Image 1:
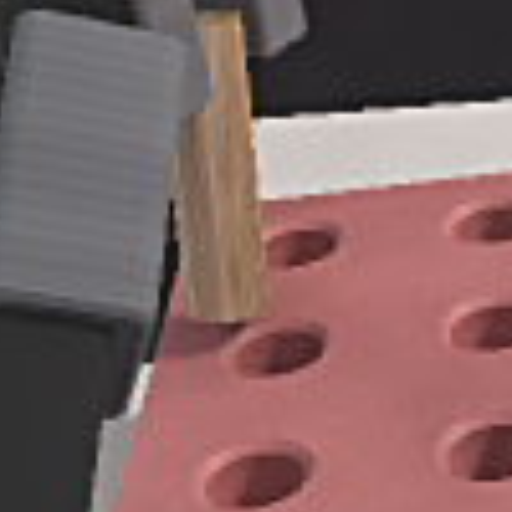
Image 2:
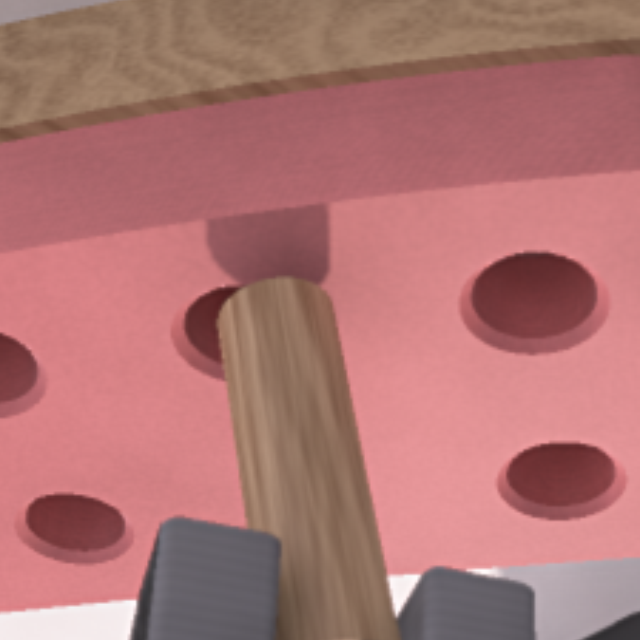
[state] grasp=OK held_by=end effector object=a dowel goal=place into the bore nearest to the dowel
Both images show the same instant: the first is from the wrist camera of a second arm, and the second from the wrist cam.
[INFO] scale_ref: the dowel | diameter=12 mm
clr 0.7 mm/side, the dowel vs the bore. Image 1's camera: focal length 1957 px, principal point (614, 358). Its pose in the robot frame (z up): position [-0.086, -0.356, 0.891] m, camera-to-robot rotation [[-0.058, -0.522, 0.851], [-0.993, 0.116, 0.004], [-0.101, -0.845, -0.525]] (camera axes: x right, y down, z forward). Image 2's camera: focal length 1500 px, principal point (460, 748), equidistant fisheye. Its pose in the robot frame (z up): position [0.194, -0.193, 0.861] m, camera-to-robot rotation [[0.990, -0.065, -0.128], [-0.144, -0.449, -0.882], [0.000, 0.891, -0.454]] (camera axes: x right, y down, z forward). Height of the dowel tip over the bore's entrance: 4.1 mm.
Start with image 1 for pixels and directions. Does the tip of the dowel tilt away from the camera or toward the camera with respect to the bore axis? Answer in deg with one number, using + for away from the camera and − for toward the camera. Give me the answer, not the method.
-9.5

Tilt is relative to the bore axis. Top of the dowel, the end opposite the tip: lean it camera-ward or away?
Camera-ward

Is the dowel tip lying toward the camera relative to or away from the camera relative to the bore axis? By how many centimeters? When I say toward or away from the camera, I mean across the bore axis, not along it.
Away, 0.67 cm

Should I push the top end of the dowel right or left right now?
Left
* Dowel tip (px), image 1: (229, 308)
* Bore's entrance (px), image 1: (275, 347)
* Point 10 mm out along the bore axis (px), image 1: (261, 286)
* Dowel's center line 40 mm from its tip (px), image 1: (197, 31)
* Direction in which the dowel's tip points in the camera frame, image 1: [0.04, 0.93, 0.36]
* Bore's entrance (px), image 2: (243, 336)
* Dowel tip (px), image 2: (276, 317)
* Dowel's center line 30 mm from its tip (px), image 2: (318, 561)
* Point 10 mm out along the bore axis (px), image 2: (235, 406)
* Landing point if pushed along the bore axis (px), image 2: (279, 289)
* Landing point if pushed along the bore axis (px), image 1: (234, 332)
